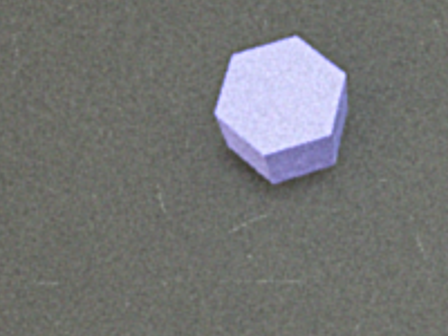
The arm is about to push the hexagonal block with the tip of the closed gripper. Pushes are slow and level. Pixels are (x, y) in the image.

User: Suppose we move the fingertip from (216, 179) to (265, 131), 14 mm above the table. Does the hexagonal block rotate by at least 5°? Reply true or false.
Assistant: false
